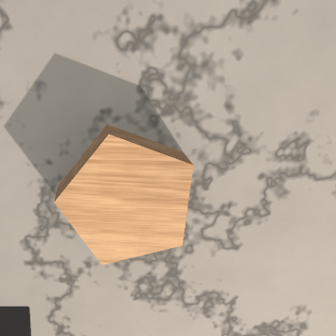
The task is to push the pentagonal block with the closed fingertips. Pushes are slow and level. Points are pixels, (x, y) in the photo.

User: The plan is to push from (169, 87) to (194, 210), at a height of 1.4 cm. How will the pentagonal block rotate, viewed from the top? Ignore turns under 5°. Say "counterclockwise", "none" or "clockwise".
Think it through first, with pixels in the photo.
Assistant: In the photo, it goes mostly down.
The center of mass is at (126, 196).
The push's line passes right of the center of mass.
Pushing down, right of the center of mass, turns it clockwise.
Answer: clockwise
